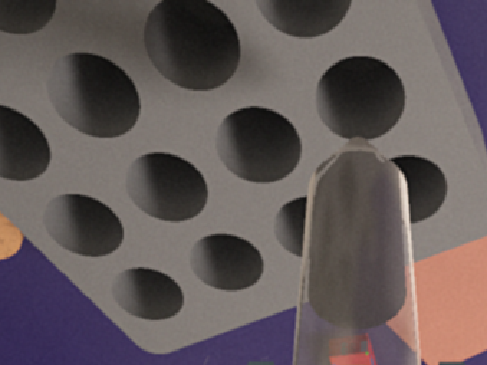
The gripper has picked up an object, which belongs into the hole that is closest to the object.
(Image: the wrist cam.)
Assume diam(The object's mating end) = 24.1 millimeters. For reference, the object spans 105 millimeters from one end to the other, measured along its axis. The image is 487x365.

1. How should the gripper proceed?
It's lined up and straight, so guide it straight in.
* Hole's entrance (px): (360,100)
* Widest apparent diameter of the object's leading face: 23 px
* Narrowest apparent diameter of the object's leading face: 20 px
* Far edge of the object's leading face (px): (358,157)
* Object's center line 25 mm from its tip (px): (357,202)
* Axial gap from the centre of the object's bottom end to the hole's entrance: 27.2 mm
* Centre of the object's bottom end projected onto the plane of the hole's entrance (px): (357,97)
